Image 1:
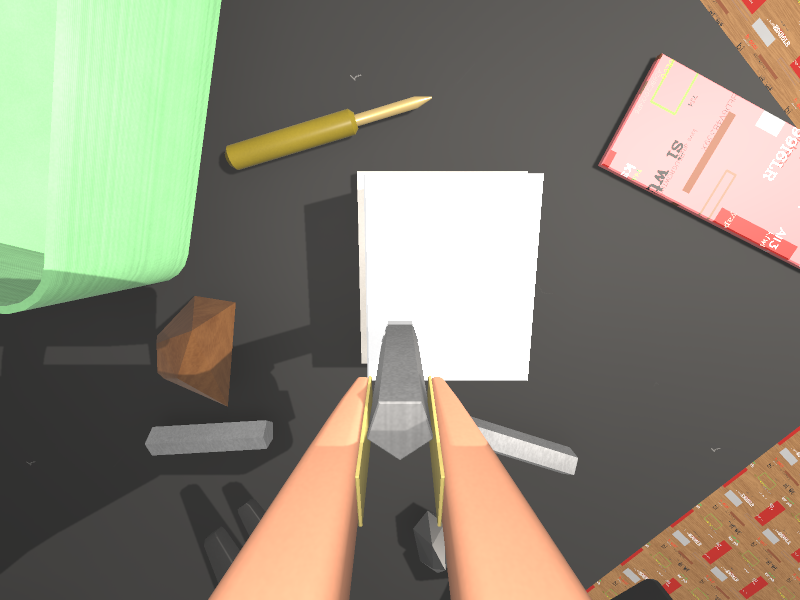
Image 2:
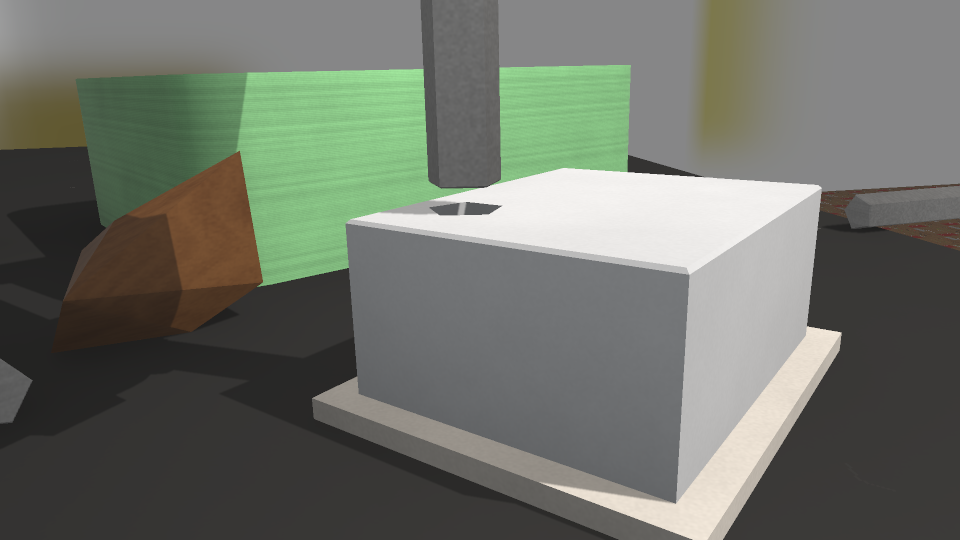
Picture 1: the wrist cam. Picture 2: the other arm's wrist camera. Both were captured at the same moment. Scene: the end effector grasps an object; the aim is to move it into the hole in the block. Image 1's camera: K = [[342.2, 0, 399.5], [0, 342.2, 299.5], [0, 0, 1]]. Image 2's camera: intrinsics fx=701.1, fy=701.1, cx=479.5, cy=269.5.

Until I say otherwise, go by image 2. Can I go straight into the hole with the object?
Yes. It's lined up and straight, so push it straight in.
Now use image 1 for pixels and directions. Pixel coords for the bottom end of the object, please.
(399,339)
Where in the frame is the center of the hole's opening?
(399,335)
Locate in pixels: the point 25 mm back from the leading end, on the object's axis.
(399,364)
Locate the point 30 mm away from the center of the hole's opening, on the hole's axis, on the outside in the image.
(399,364)
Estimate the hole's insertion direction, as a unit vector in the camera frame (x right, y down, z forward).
[0.00, -0.19, 0.98]
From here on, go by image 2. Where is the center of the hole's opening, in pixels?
(465,208)
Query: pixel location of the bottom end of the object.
(464,183)
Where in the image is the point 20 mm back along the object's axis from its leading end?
(461,75)
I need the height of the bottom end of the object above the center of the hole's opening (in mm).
4.9
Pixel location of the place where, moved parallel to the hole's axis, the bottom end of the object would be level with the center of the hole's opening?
(465,208)
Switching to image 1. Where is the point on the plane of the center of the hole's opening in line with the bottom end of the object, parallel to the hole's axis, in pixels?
(399,335)
